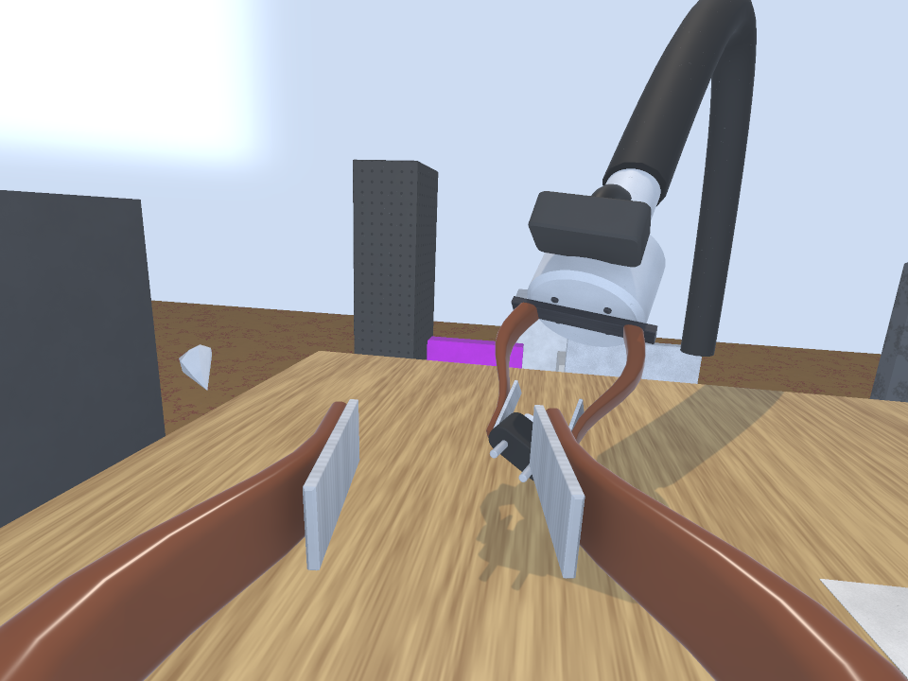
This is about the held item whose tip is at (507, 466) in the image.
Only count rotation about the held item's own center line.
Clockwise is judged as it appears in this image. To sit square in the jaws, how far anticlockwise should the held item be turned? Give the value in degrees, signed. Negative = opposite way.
22.5
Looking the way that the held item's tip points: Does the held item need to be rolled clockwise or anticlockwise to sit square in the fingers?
clockwise
